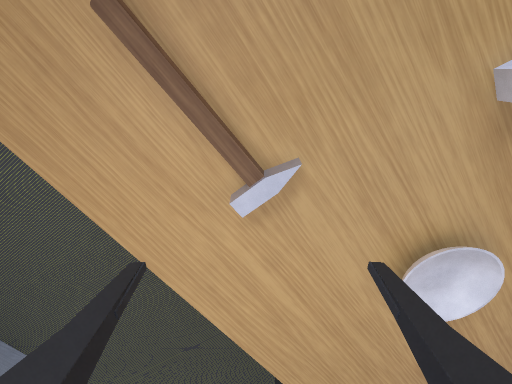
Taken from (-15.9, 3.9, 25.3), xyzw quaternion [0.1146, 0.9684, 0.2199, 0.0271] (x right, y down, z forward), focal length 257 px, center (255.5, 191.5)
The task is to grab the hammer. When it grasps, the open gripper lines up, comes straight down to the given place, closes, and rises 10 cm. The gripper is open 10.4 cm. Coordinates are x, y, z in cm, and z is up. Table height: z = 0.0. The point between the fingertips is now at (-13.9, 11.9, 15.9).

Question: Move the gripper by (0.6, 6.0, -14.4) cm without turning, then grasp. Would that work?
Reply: No.

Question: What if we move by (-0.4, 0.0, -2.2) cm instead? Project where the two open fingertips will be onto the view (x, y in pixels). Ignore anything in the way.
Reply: (168, 236) and (359, 236)
